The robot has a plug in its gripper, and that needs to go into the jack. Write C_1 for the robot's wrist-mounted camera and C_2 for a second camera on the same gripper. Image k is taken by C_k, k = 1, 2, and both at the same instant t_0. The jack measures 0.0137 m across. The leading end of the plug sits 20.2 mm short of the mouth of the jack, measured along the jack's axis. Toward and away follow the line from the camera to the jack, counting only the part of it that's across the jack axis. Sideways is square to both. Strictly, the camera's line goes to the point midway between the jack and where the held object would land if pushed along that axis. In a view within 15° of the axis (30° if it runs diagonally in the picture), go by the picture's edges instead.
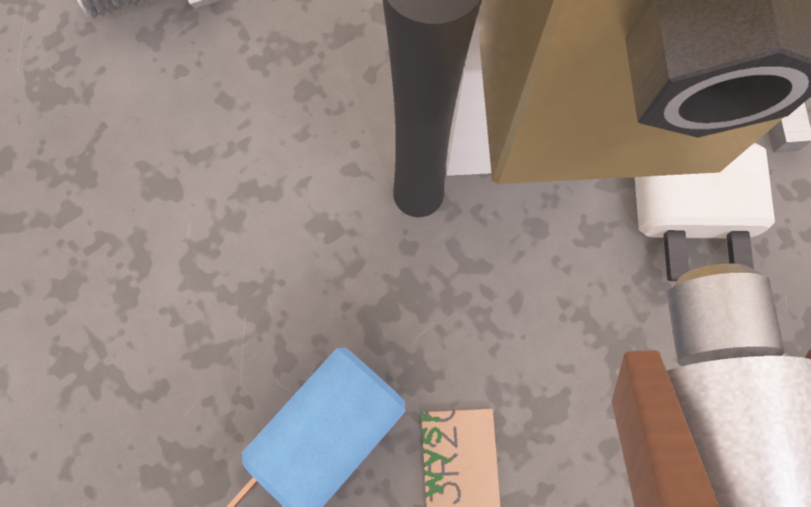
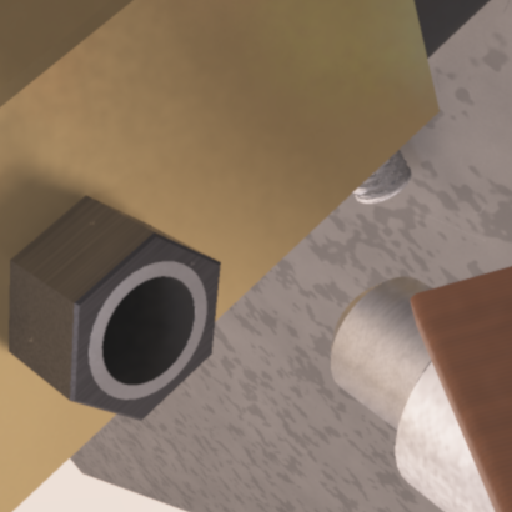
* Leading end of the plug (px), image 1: (714, 274)
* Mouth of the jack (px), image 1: (733, 100)
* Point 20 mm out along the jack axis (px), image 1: (761, 247)
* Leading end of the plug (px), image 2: (366, 325)
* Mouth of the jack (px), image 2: (149, 331)
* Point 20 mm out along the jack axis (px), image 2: (275, 412)
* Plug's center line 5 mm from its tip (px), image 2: (403, 350)
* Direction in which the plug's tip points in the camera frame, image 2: [-0.47, -0.40, 0.79]
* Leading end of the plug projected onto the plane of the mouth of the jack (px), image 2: (231, 256)
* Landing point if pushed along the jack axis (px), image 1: (692, 143)
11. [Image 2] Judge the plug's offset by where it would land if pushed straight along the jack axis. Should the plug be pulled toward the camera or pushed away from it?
pulled
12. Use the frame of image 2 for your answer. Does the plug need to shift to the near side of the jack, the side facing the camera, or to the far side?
near
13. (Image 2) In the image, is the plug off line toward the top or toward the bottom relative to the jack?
Toward the top
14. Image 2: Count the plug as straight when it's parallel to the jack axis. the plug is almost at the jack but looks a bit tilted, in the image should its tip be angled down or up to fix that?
its tip should be angled down.
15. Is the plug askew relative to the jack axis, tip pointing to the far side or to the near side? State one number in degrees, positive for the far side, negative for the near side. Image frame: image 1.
6
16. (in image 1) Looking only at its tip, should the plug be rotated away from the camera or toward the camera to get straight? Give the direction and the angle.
Toward the camera, 6°
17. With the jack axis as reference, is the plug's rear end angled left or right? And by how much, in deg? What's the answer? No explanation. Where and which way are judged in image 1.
Right, 1°
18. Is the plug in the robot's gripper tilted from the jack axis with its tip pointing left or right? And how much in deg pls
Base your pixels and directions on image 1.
Left, 1°
